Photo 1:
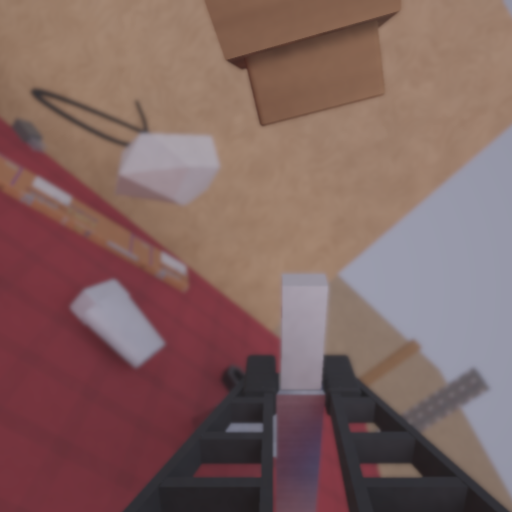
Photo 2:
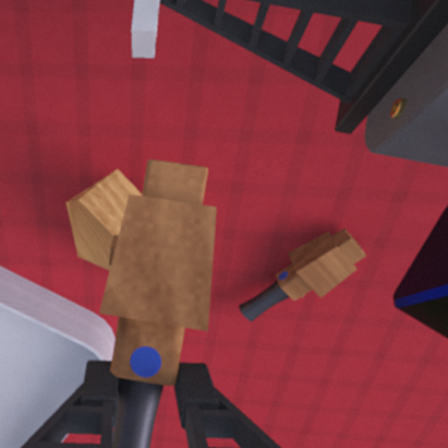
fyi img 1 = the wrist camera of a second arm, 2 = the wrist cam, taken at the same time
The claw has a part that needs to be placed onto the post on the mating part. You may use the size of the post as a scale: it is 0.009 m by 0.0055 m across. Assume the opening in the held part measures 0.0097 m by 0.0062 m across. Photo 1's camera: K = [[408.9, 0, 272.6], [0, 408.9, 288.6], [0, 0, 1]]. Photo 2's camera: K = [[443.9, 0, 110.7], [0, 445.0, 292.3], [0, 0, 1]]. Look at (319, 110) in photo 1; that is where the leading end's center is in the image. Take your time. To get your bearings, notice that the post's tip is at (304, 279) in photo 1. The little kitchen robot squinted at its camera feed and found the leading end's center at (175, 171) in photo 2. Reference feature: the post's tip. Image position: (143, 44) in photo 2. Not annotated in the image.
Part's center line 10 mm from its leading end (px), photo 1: (304, 29)
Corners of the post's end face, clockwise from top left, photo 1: (281, 273), (325, 273), (328, 286), (282, 286)
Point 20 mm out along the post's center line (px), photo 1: (308, 178)
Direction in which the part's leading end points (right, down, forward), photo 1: [0.23, 0.89, 0.40]
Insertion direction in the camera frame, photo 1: [0.00, 0.88, 0.48]
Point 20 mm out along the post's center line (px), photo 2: (135, 120)
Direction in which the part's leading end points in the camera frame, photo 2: [0.15, -0.99, -0.07]
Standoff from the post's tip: 32.0 mm
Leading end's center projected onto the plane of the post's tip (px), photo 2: (185, 45)
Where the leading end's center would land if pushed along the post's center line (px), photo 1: (309, 305)
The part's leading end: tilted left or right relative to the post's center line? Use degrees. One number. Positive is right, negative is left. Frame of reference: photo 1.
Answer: 14
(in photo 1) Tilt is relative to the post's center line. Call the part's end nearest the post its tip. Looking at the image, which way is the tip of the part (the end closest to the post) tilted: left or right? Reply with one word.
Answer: right
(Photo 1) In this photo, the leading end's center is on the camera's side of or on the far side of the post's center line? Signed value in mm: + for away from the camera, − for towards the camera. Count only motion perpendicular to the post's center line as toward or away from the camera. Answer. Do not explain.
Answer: -10.0
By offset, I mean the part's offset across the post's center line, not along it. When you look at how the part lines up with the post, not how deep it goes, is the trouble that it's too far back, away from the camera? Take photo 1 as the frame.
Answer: No
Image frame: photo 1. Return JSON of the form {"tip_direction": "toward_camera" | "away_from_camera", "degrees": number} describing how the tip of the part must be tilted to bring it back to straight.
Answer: {"tip_direction": "away_from_camera", "degrees": 3}
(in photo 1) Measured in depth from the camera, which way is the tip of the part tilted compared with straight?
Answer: Toward the camera
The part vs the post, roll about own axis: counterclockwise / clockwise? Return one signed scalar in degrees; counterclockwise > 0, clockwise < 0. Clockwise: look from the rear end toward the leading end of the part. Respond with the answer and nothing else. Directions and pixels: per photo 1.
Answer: -2
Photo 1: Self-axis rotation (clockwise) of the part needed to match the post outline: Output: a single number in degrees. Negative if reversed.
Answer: -2
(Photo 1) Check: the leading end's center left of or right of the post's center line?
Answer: Right
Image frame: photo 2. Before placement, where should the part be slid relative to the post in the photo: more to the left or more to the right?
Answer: It should be slid more to the left.
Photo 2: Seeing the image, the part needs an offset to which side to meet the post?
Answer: The left
